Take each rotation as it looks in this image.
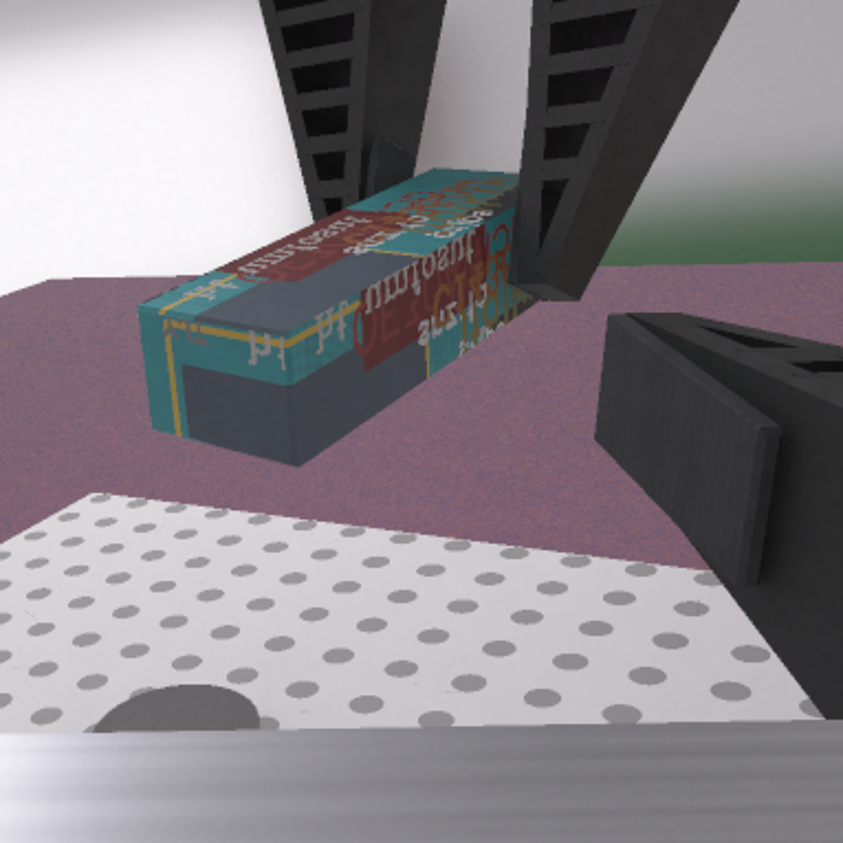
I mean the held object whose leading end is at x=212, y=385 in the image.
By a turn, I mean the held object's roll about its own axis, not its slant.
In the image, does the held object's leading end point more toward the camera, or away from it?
Toward
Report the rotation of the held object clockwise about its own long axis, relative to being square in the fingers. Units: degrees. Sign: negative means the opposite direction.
8.2
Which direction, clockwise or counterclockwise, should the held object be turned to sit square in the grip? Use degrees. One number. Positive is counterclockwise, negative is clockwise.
8.2
